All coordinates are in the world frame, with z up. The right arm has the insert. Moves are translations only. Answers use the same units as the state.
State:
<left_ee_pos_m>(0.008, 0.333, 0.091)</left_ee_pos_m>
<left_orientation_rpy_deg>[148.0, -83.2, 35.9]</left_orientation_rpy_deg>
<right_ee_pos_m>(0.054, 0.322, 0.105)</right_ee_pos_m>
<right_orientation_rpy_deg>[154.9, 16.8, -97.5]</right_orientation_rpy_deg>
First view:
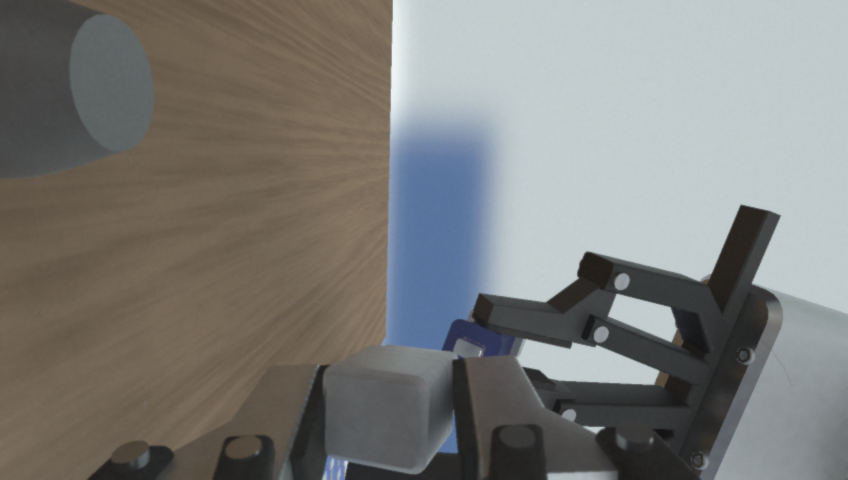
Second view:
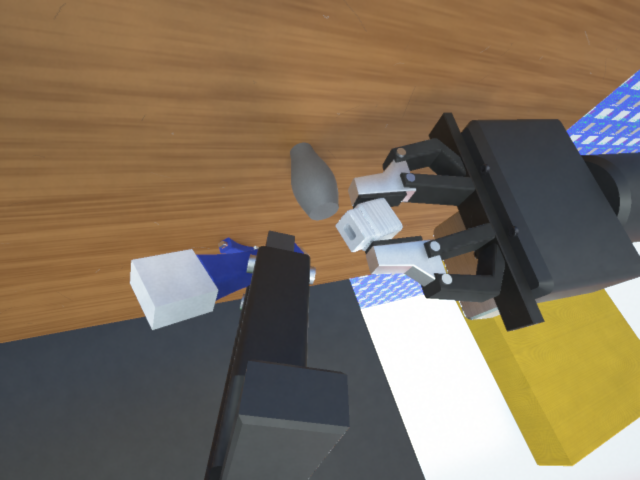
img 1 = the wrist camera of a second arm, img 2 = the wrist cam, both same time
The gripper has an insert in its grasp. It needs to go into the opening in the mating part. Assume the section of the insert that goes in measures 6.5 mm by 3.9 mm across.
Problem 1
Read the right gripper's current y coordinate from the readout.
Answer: 0.322 m
